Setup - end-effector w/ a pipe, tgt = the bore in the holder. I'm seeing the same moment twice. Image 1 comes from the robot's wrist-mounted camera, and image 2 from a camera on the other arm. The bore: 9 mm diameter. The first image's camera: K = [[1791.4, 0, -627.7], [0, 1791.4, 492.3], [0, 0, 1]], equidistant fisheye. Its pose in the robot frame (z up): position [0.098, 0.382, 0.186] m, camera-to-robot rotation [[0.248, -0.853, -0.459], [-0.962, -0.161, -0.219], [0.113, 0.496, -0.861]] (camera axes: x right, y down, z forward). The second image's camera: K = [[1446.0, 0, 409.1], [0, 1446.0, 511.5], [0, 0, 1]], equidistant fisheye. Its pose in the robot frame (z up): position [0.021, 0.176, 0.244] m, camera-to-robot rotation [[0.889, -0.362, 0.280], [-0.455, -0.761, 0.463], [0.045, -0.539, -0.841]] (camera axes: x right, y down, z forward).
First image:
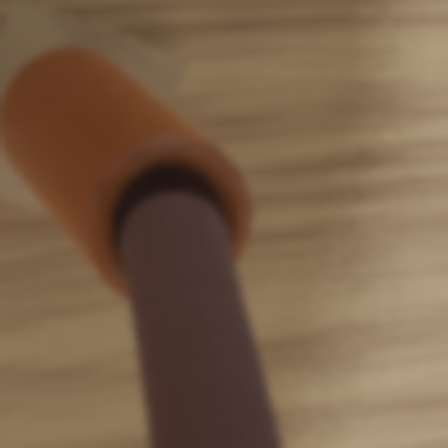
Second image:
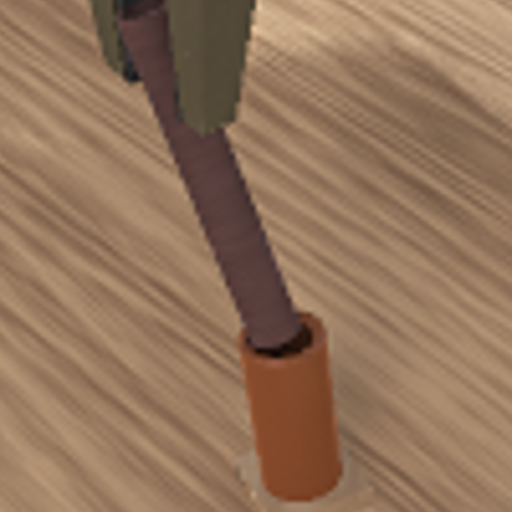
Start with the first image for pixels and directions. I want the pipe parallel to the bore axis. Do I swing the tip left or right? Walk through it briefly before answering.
Tip at [173, 242]
20 mm back along its center line: [201, 371]
If it were straight, that would be at [269, 346]
The difference has a component of 59.3 px left
At about 14.18 px/mm, that's 59.3 / 14.18 = 4.2 mm
Its rear end leans asin(4.2 / 20) = 12° that way, so its tip points right
So: left
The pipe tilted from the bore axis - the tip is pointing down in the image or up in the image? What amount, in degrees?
6° up
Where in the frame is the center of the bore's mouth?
[171, 224]
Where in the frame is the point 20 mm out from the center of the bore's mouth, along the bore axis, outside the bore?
[266, 325]
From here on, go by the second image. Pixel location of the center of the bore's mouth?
[281, 334]
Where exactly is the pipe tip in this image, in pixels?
[275, 331]
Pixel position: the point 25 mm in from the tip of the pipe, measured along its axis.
[217, 188]
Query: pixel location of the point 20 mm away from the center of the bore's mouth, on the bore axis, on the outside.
[265, 223]
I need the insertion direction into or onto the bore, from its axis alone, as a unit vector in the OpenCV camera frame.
[0.05, 0.69, 0.72]
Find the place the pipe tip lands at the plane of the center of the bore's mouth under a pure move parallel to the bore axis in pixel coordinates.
[276, 337]
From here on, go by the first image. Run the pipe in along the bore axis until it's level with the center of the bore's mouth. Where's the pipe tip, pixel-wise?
[169, 237]
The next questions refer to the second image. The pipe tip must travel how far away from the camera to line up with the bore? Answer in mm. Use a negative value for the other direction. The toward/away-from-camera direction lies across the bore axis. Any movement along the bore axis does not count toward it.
0.5
